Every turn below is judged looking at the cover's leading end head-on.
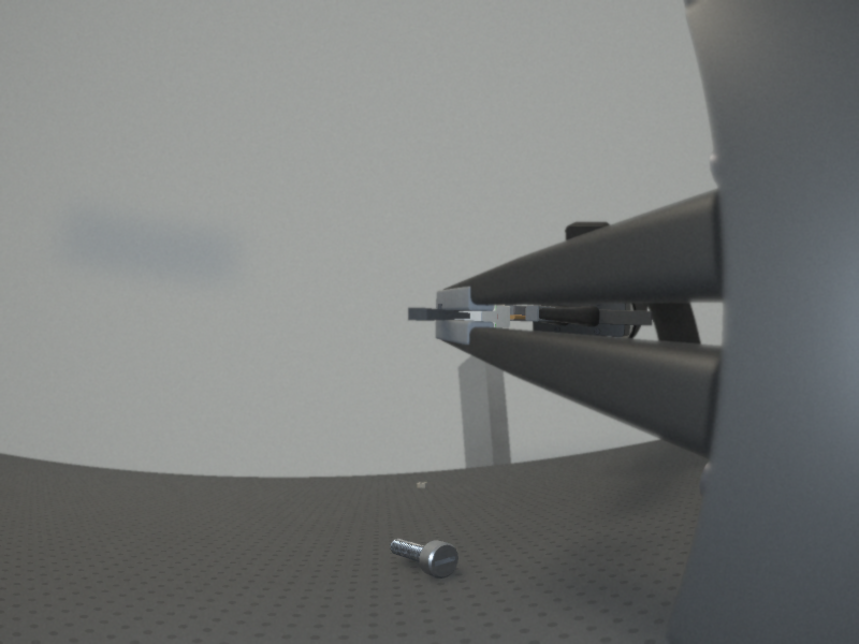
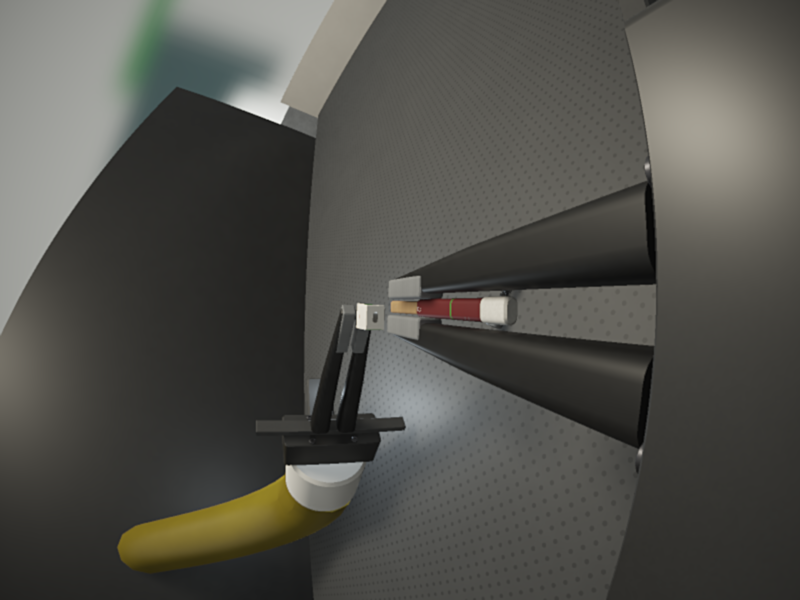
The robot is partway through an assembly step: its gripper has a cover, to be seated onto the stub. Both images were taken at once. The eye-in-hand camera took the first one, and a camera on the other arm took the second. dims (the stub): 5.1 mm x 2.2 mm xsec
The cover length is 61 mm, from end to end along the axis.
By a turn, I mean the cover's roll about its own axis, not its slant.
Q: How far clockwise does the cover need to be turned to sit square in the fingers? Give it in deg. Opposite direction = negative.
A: 0
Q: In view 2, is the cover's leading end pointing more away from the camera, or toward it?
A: toward
